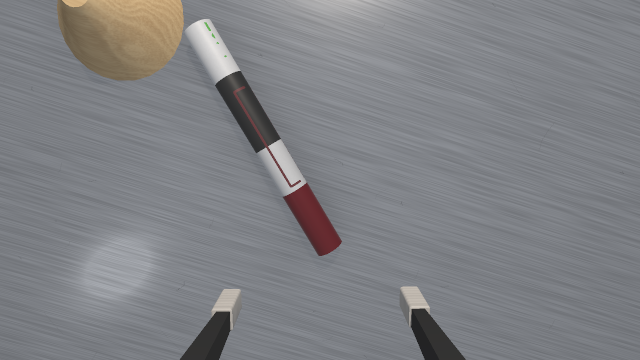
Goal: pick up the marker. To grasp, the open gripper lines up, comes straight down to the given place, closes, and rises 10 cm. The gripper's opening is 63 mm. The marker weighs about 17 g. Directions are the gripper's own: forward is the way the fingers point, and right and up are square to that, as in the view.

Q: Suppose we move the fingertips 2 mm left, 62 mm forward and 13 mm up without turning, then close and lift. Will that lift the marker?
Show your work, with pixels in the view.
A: Open fingertips: (260, 224) and (372, 223)
Their height above the table: 13 mm
Way in: clear.
The fingers overlap it by 3 mm from their tips.
They meet a corner or a slope.
That's too steep for friction to hold.
Answer: No

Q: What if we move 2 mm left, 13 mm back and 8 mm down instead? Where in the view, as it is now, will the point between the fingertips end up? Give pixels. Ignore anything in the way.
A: (314, 334)

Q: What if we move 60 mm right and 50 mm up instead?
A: (476, 170)

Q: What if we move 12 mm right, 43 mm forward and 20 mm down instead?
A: (344, 293)
